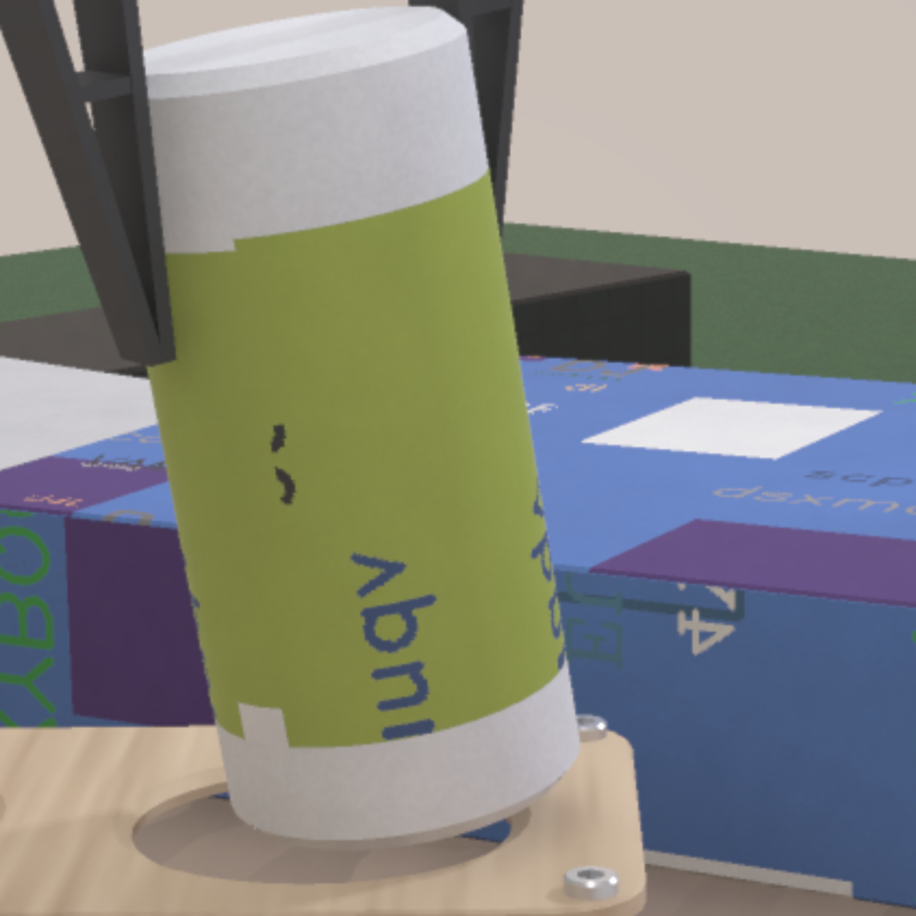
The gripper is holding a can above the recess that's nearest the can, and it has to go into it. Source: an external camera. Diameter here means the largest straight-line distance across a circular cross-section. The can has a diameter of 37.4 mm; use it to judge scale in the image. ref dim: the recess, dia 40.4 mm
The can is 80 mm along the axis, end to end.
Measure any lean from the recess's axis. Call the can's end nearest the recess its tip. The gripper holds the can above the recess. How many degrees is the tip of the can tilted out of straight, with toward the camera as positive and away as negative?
-3.5°
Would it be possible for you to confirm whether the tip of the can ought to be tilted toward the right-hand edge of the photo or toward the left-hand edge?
It ought to be tilted toward the left-hand edge.
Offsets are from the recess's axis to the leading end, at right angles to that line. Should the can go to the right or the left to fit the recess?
It should go to the left.
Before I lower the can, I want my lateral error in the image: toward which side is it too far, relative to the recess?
The right.
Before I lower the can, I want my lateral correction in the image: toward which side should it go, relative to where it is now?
The left.
